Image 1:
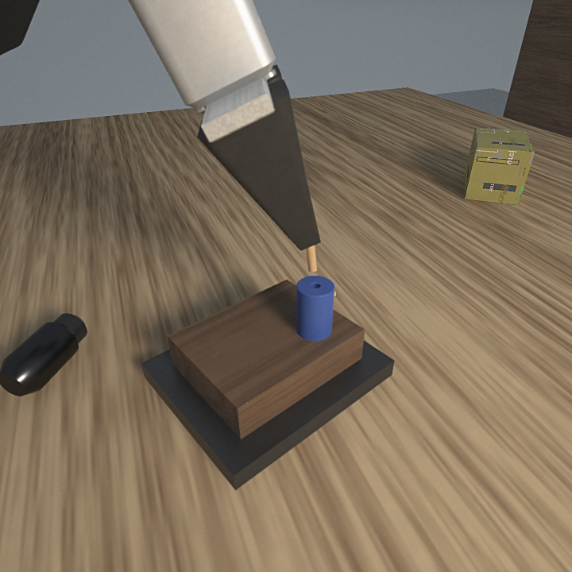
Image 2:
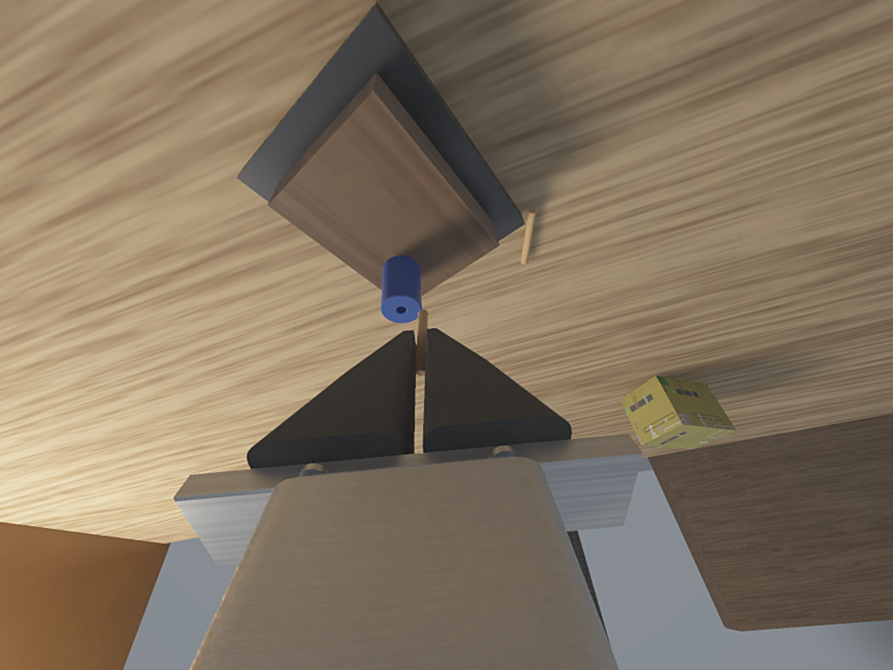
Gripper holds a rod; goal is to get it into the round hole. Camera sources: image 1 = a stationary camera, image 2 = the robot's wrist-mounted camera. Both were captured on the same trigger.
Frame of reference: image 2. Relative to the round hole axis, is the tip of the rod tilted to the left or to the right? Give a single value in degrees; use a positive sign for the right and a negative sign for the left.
3.4
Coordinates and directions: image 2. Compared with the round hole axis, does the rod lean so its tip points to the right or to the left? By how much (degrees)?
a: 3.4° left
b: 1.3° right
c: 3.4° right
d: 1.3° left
c
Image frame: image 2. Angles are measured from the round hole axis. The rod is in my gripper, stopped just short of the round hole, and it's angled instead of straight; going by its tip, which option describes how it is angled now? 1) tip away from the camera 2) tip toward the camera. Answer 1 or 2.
1
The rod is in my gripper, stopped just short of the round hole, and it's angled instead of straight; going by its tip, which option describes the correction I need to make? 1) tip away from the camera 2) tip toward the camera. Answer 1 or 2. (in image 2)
2
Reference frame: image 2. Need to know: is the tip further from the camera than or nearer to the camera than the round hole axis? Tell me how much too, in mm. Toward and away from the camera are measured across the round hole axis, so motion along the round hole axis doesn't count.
Nearer, 1.0 mm
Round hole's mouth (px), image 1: [315, 285]
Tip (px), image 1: [312, 270]
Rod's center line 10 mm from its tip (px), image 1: [311, 252]
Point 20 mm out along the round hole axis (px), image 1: [317, 247]
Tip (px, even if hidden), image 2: [423, 312]
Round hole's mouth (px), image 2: [401, 310]
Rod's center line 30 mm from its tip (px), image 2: [421, 366]
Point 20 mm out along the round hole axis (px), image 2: [401, 347]
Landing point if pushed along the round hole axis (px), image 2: [423, 308]
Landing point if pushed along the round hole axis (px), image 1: [312, 274]
